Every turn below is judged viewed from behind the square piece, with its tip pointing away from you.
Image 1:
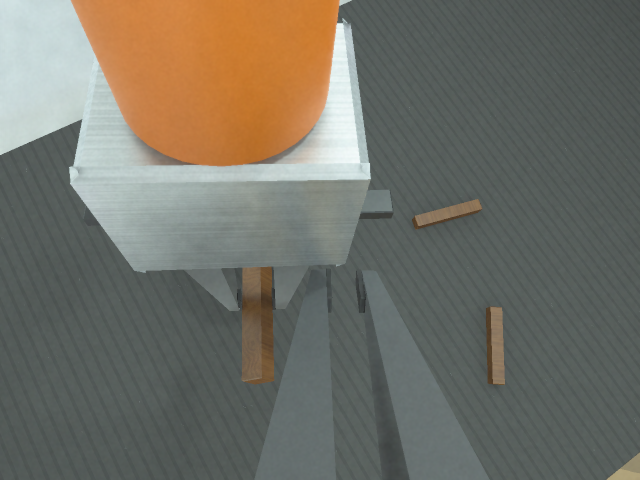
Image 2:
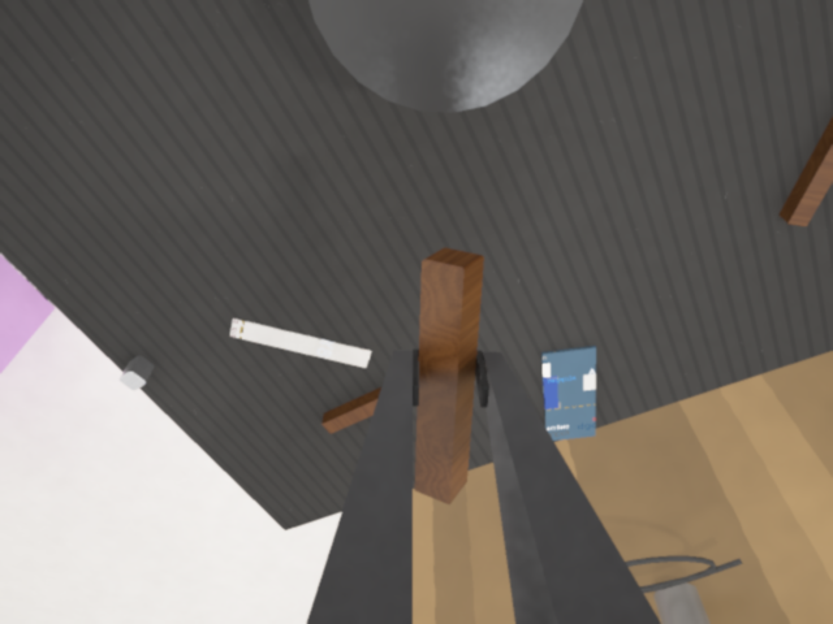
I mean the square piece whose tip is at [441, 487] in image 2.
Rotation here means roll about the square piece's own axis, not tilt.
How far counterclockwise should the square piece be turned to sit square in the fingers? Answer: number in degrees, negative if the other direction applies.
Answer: 30
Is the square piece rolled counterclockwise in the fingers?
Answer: no
